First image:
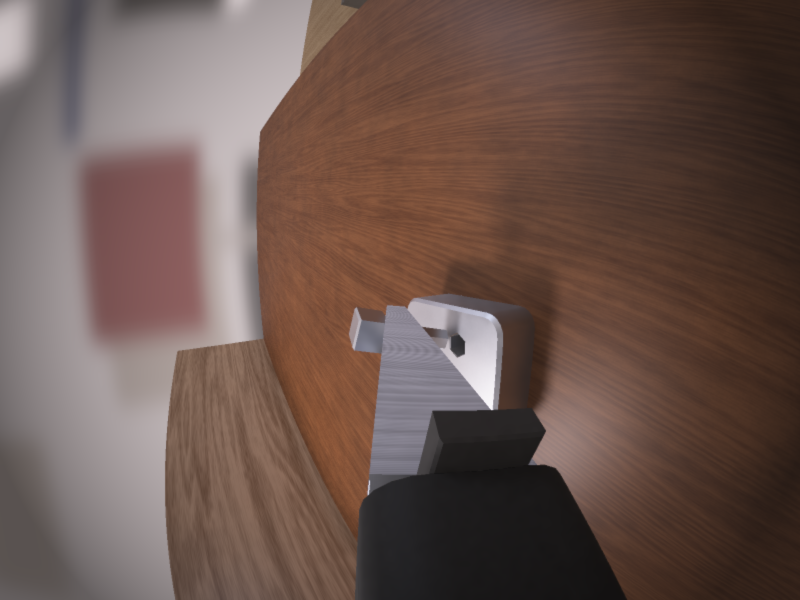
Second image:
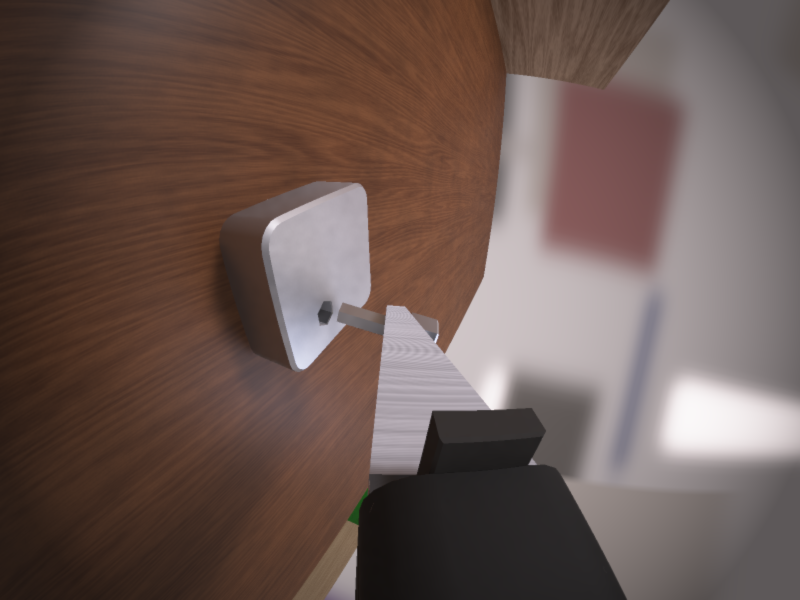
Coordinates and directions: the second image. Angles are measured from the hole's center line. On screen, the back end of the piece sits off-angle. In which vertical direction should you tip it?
Up
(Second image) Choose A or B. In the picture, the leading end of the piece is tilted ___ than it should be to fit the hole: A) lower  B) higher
B
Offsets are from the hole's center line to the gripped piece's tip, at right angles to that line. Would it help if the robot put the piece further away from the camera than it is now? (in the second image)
No
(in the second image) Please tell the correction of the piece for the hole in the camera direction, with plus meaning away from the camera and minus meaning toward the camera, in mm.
-6.8 mm
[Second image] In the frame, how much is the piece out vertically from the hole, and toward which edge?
2.3 mm, toward the top edge
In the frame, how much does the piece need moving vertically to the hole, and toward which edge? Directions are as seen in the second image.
2.3 mm, toward the bottom edge
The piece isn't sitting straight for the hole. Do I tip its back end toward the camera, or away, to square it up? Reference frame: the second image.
Toward
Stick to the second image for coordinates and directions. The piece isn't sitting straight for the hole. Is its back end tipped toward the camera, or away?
Away
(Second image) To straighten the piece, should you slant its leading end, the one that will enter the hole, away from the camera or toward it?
away
